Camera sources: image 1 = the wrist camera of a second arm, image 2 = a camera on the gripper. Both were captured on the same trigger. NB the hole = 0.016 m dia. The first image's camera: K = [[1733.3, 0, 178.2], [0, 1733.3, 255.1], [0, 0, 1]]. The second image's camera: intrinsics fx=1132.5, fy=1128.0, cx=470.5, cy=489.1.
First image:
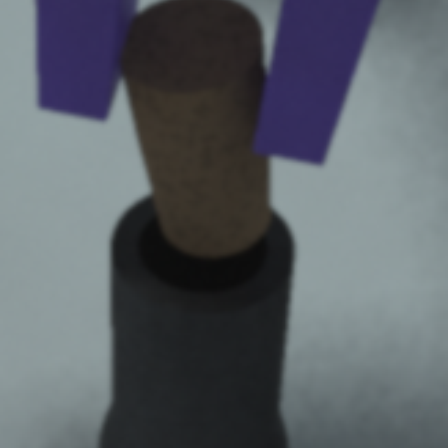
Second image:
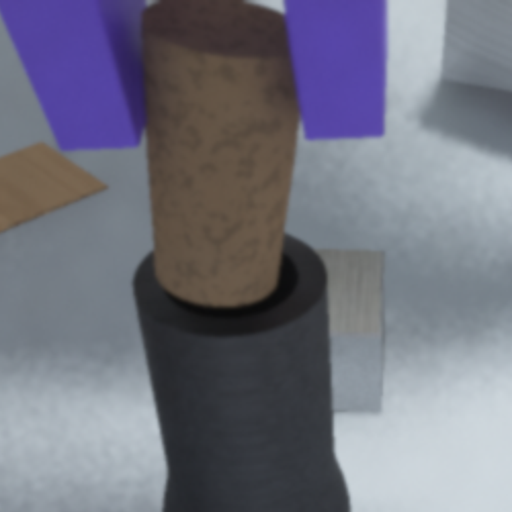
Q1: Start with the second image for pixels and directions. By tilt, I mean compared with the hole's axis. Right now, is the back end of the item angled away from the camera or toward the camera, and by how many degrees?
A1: Away from the camera, 3.6 degrees
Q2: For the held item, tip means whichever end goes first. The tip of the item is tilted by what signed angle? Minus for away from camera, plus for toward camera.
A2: +3.6°
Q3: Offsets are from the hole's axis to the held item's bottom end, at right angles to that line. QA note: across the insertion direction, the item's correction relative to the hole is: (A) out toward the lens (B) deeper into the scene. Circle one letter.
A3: B
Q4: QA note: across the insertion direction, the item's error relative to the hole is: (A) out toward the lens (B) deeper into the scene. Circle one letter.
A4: A
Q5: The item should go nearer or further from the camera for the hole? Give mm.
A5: Further, 2.8 mm.
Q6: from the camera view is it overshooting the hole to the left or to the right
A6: to the left
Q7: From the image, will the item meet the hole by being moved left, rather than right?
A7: No
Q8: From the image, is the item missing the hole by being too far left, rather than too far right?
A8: Yes
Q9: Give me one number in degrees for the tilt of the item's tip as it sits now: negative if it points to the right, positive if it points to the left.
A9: +8.0°
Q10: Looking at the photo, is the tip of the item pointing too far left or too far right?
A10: It's pointing too far left.
